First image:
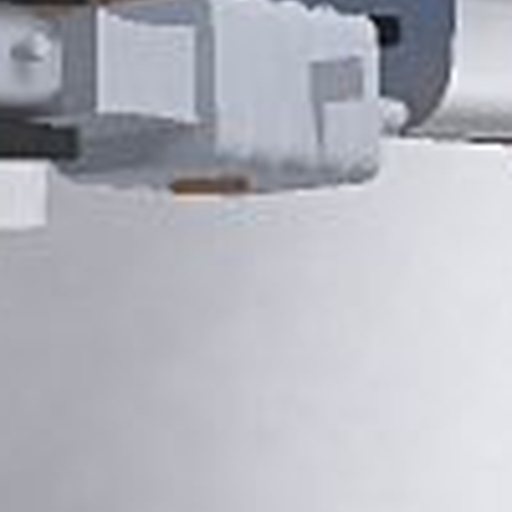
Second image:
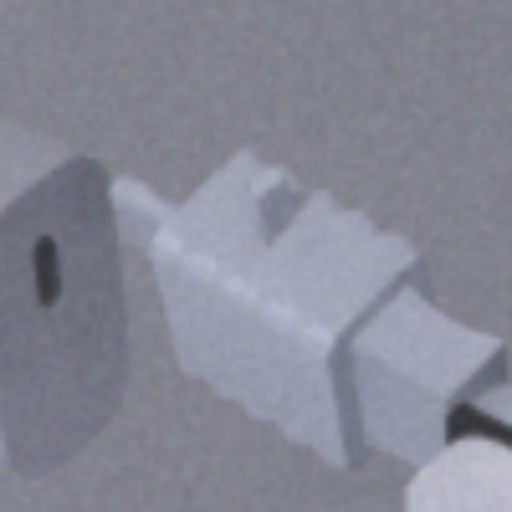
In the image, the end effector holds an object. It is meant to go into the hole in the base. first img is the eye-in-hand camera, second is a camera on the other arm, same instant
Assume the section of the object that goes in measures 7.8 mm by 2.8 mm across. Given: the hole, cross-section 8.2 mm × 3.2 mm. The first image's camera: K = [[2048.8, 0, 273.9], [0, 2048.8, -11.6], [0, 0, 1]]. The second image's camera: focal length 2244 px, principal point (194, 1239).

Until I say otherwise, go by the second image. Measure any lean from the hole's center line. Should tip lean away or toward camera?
toward
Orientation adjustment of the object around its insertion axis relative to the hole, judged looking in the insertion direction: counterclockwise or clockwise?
clockwise
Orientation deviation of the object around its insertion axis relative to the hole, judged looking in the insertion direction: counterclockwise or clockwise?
counterclockwise
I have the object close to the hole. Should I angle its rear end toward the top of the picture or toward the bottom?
Top
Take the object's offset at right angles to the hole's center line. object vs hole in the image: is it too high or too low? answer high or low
high
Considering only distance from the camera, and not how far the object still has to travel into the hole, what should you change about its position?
Move it closer to the camera
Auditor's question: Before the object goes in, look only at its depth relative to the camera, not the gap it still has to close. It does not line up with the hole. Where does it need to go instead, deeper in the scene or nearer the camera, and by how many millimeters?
Nearer the camera, 2.9 mm
